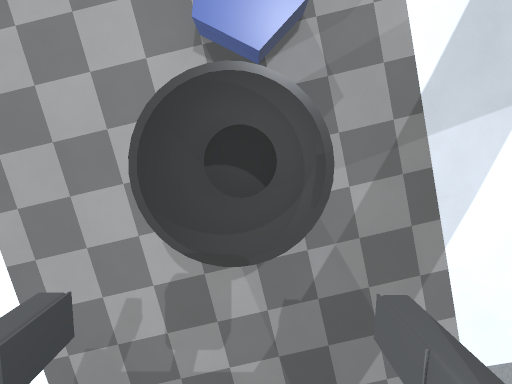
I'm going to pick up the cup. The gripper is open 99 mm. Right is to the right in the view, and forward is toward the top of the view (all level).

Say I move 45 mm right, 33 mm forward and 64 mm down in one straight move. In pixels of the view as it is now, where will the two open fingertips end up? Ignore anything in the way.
(226, 188) and (413, 191)

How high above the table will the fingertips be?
63 mm

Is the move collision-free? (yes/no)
no

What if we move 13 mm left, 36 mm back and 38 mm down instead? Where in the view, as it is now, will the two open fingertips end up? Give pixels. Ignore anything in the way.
(98, 343) and (310, 344)

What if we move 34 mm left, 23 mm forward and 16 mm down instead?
(1, 233) and (270, 235)
